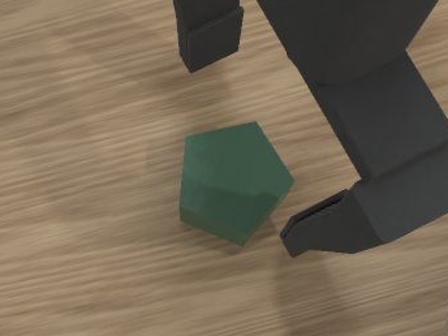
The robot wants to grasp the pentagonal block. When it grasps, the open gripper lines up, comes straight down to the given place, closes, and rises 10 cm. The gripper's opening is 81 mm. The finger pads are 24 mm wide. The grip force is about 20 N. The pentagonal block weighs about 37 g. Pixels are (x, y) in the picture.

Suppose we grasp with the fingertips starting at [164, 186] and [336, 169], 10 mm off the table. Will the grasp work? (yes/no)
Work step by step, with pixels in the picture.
Way in: clear.
The fingers overlap it by 13 mm from their tips.
Width at the pads: 50 mm
Once gripped, the pads press on it head-on.
Weight: about 37 g
Center of mass: [230, 184], 2 mm horizontally from the middle of where it's gripped
The pads can hold that.
Answer: yes
